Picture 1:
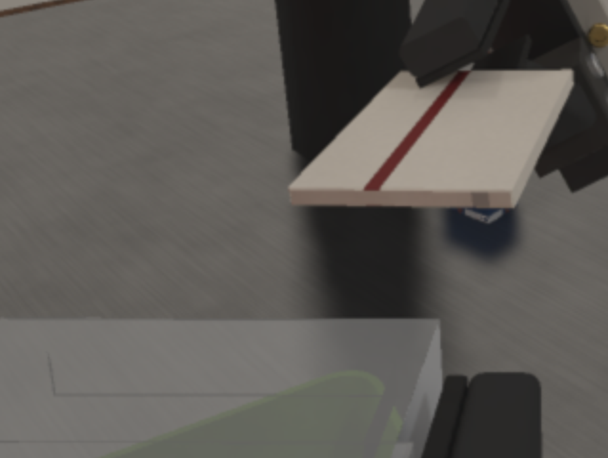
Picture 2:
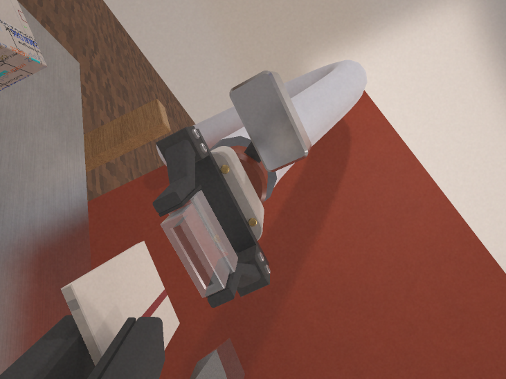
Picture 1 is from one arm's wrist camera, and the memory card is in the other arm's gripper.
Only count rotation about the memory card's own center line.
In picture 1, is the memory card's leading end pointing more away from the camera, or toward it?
Toward
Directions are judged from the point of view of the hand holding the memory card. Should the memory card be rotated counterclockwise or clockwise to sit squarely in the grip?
Clockwise
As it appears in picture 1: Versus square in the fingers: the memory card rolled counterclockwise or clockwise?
Clockwise
